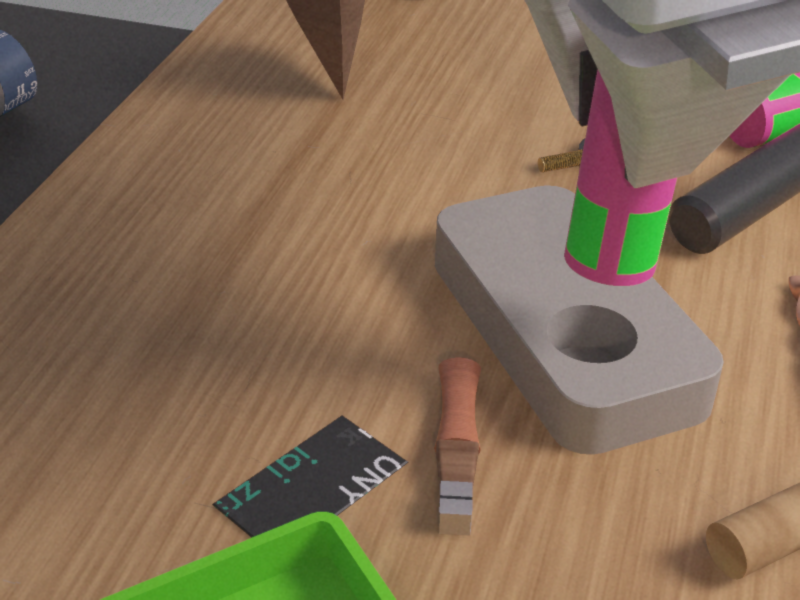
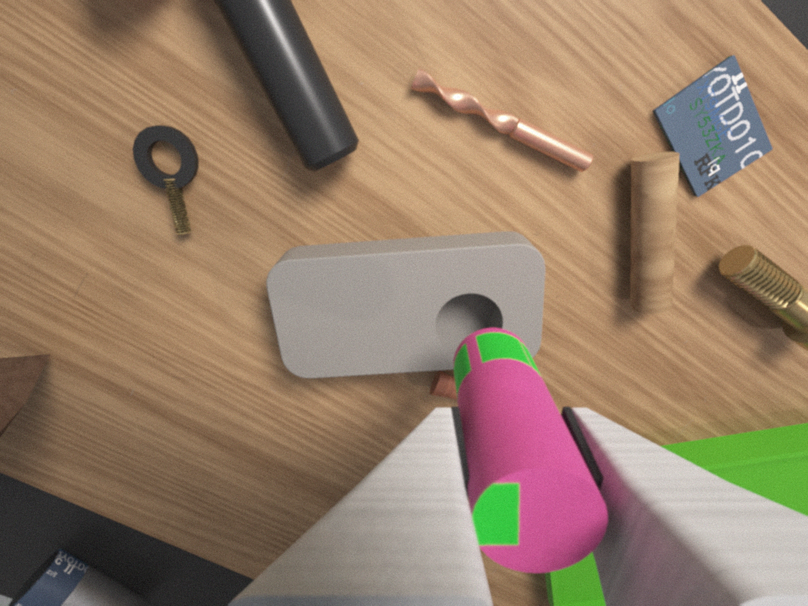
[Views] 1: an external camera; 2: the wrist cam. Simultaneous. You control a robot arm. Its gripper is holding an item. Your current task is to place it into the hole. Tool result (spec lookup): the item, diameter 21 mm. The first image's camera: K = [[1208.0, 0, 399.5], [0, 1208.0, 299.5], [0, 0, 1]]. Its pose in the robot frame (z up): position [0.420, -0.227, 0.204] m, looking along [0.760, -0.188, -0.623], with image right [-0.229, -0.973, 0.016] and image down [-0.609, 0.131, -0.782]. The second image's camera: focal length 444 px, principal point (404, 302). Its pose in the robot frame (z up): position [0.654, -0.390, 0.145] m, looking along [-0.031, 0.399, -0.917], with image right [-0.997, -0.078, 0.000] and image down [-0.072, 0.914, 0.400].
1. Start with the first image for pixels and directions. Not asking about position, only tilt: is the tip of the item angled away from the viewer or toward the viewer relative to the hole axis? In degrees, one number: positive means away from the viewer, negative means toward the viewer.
-5

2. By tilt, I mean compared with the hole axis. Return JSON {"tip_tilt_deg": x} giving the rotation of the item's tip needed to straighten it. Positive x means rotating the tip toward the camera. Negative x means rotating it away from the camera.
{"tip_tilt_deg": -5}

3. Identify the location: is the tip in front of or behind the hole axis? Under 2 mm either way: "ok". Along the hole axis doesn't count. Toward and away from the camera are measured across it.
In front

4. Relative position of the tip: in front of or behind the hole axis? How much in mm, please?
2 mm in front

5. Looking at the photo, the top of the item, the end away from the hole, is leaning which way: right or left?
right

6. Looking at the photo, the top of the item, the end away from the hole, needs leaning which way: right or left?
left

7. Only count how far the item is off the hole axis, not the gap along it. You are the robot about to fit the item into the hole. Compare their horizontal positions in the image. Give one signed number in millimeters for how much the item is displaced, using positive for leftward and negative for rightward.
-1 mm

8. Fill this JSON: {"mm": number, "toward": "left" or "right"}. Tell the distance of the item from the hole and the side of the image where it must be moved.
{"mm": 1, "toward": "left"}
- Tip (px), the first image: (609, 260)
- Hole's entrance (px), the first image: (592, 333)
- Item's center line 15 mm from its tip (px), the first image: (621, 204)
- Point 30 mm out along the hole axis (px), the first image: (607, 232)
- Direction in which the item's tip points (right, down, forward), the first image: [-0.08, 0.82, 0.56]
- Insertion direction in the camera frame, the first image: [-0.02, 0.78, 0.62]
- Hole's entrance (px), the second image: (469, 324)
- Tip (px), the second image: (491, 363)
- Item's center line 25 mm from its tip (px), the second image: (506, 413)
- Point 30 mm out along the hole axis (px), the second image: (484, 375)
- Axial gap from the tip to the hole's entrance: 24 mm
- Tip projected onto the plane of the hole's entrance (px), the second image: (477, 324)
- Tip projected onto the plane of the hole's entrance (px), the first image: (597, 340)

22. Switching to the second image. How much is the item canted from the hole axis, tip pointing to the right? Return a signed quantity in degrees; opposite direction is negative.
1
